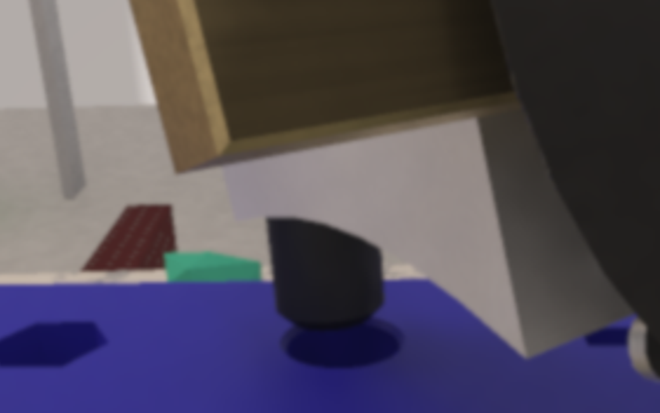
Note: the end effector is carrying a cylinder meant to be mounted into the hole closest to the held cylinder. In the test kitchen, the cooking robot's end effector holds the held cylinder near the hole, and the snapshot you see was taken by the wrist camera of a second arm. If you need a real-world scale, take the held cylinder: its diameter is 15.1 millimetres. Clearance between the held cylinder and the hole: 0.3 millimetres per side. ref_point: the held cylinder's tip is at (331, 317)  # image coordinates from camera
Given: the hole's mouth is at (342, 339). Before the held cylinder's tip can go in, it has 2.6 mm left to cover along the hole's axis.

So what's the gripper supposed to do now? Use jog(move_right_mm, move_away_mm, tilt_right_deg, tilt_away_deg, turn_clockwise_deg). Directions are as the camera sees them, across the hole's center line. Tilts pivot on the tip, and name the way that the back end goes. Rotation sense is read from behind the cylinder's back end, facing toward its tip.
jog(1.5, -2.0, 3, -4, 0)
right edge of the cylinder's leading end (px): (371, 314)
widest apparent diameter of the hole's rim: 113 px
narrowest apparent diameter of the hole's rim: 48 px
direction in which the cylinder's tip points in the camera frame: [0.07, 0.92, 0.39]
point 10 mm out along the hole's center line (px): (340, 272)
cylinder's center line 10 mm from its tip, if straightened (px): (328, 248)
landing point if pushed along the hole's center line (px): (332, 334)
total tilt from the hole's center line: 5°
